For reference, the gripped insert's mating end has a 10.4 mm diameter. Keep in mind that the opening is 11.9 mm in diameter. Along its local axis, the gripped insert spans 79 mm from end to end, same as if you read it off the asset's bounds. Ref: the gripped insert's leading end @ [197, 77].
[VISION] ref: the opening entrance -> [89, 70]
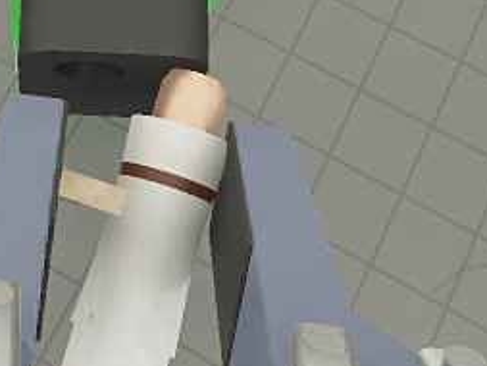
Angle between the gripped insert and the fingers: 54°
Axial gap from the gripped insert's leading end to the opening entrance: 2 mm
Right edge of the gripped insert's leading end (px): [223, 85]
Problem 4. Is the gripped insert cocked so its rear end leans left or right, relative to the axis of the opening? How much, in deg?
16° left
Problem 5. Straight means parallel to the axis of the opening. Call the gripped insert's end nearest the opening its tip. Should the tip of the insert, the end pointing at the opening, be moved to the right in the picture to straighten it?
No
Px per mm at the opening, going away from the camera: 1.6
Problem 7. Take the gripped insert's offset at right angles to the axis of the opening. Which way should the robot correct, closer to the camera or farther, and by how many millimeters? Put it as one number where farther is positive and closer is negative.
+3 mm
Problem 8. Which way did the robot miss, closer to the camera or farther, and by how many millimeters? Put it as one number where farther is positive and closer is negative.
-3 mm
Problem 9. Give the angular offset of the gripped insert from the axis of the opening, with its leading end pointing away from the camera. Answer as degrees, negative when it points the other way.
-4
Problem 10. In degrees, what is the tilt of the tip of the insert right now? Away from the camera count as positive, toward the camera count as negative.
-4°
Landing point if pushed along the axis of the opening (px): [197, 68]
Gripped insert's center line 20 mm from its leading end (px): [162, 199]
